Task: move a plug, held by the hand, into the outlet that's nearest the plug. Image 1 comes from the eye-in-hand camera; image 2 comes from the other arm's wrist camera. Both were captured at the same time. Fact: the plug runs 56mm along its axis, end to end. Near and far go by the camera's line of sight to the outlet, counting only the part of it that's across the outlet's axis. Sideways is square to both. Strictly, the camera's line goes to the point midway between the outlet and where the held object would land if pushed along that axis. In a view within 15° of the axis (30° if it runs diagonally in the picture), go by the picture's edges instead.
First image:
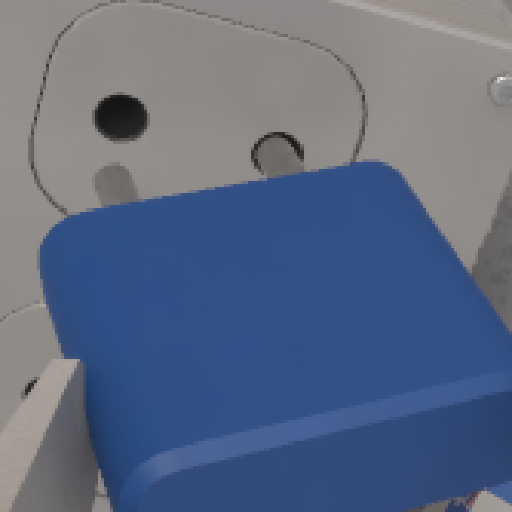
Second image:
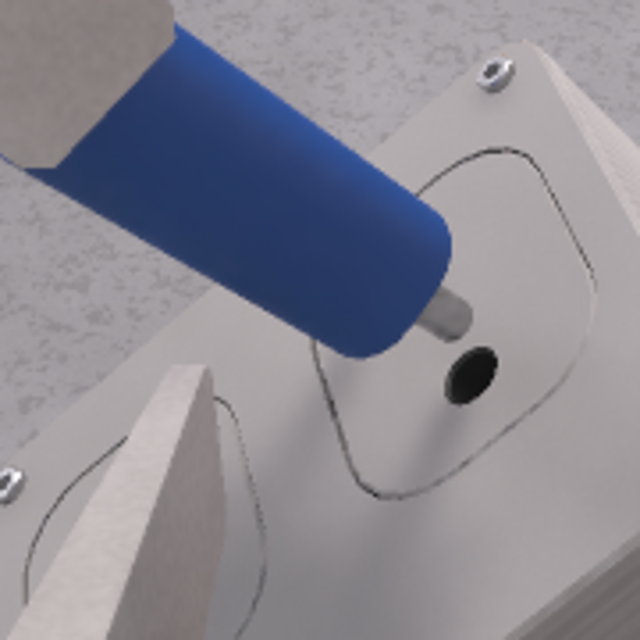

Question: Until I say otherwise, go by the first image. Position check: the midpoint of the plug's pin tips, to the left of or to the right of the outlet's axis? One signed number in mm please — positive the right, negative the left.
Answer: -1.1
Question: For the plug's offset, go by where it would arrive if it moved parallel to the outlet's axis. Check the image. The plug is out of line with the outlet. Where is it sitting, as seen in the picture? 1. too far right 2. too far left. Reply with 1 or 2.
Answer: 2
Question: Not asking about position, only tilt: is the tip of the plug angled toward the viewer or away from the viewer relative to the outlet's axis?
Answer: toward
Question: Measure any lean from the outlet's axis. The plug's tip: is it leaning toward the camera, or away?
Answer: toward
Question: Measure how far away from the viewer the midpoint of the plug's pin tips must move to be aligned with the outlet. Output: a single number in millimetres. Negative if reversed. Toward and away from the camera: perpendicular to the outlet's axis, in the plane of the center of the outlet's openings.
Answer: -0.2
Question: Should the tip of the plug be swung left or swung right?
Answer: It should be swung right.
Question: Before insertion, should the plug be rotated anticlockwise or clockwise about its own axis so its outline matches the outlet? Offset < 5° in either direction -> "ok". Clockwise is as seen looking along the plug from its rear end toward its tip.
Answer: clockwise
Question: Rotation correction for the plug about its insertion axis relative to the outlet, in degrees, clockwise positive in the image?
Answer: +19.0
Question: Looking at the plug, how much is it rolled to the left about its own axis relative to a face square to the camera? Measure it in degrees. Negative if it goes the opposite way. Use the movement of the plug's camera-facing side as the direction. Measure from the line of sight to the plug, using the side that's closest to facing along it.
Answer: -18.3
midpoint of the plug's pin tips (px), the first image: (193, 164)
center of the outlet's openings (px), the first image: (200, 137)
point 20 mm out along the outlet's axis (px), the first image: (208, 218)
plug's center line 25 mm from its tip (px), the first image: (253, 285)
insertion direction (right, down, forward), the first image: [-0.21, -0.54, 0.82]
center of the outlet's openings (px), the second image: (445, 314)
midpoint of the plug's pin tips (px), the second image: (396, 276)
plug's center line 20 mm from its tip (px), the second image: (264, 190)
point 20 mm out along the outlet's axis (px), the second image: (309, 202)
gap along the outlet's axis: 6.6 mm
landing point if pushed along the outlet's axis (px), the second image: (439, 312)
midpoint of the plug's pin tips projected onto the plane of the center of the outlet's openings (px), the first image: (191, 139)
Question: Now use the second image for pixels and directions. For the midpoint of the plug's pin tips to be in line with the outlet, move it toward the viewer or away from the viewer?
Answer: toward
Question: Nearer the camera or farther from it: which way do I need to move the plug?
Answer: Nearer the camera.
